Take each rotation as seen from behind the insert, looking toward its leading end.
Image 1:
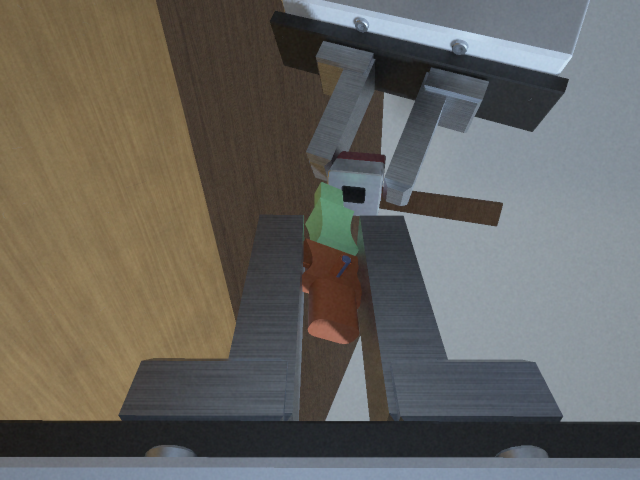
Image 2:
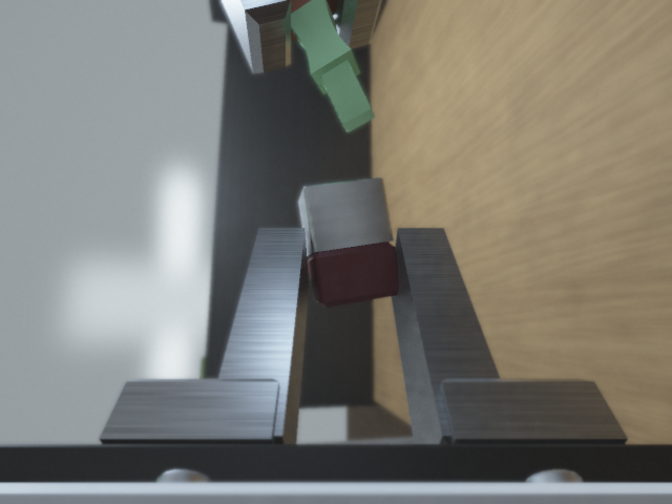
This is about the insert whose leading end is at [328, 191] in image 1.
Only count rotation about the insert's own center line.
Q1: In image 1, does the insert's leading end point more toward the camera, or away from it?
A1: Away

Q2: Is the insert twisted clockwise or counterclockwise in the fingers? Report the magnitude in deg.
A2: 25° clockwise

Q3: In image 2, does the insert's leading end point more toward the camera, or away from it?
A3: Toward

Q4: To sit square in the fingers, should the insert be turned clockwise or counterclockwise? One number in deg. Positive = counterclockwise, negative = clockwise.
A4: 25
